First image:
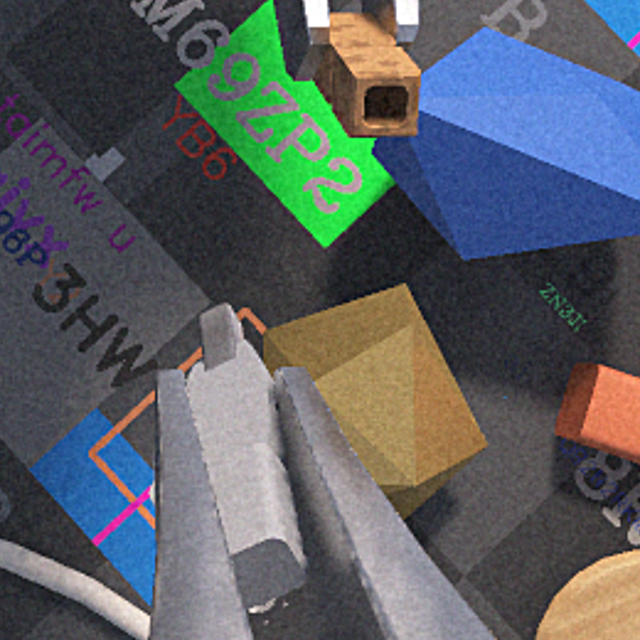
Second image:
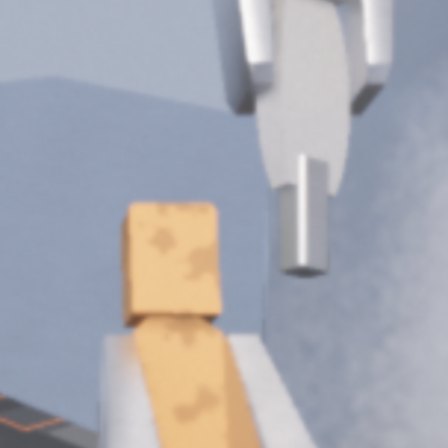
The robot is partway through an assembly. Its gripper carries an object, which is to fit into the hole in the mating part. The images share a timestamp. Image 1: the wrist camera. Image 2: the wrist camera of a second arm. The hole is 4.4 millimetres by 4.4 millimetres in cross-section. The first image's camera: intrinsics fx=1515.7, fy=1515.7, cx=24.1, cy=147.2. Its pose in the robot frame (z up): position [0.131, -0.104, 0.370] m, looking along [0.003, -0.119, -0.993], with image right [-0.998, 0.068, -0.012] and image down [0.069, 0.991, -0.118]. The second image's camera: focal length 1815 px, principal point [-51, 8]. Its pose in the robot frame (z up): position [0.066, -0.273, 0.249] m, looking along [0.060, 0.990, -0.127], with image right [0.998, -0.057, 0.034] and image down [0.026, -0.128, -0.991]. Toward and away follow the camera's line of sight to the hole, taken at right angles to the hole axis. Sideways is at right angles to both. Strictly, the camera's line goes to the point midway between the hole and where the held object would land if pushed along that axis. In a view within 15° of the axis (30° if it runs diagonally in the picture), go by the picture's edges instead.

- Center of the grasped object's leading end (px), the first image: [219, 321]
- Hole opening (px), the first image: [385, 106]
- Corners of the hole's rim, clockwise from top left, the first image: [365, 86], [408, 85], [405, 125], [363, 126]
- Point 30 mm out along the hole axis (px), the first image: [471, 223]
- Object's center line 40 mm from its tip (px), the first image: [254, 557]
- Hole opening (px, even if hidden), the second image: [166, 212]
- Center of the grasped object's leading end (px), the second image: [304, 272]
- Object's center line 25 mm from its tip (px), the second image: [302, 36]
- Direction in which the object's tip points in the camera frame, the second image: [-0.07, 0.92, -0.39]
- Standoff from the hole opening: 0.3 mm
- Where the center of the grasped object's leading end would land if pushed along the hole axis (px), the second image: [304, 275]
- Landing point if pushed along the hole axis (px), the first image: [219, 320]
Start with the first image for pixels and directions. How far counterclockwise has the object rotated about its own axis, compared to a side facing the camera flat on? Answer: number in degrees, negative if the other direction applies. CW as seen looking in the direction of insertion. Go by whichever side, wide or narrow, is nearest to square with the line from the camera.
21
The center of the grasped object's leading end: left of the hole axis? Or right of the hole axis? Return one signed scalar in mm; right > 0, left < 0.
-25.5
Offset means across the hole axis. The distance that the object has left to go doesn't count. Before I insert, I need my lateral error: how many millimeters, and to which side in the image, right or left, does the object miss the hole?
25.5 mm, left
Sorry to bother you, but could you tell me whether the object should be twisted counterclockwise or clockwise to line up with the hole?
Clockwise
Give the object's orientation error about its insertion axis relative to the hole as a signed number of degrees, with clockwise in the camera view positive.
-30°
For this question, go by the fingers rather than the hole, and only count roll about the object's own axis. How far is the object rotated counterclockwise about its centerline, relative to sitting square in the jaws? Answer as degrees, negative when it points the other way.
30
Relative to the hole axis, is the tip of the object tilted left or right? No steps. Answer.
Right
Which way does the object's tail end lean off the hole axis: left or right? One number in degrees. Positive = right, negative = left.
-4
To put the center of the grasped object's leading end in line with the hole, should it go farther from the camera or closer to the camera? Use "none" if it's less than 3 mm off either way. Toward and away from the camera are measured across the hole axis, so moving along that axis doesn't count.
Closer
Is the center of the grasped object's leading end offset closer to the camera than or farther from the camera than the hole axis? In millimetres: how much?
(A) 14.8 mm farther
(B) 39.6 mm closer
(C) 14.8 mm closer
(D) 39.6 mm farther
A
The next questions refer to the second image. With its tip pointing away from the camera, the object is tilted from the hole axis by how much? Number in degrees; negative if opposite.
-3
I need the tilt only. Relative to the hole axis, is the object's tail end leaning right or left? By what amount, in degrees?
Right, 3°
